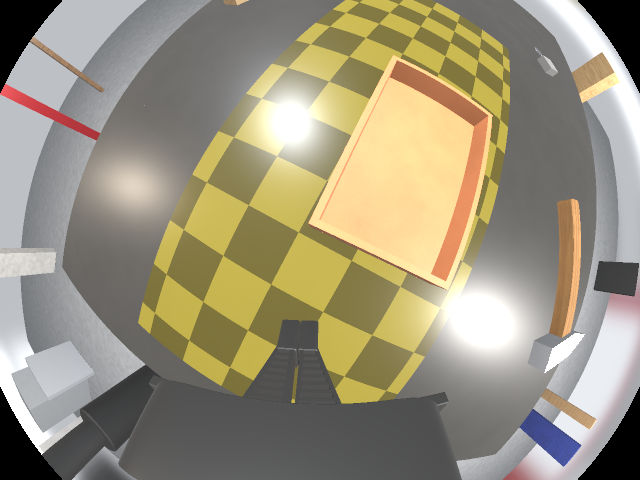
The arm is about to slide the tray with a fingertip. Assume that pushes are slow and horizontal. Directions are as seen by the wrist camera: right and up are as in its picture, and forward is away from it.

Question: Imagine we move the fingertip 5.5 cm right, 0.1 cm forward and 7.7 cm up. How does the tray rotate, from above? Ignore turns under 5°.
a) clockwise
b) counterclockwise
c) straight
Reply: c

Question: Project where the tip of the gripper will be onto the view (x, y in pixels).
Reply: [393, 199]

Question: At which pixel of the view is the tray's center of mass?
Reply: [416, 160]

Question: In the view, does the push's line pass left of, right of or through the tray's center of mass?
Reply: Through it

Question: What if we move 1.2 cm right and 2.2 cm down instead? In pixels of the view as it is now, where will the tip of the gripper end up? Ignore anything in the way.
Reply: [320, 360]

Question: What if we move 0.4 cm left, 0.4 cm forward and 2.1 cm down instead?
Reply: [296, 356]

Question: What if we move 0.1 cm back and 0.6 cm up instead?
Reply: [300, 321]

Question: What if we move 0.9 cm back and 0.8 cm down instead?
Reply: [299, 349]

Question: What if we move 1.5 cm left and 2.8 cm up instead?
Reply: [273, 283]
